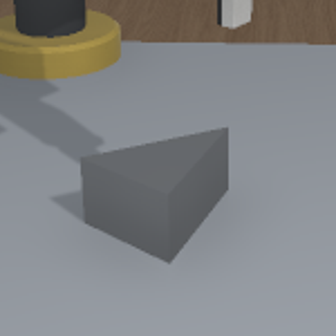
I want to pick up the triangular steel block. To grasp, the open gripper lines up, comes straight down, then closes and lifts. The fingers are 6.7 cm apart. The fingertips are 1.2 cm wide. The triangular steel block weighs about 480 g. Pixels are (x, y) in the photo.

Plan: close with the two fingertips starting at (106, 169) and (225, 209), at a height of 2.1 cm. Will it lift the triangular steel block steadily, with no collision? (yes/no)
yes
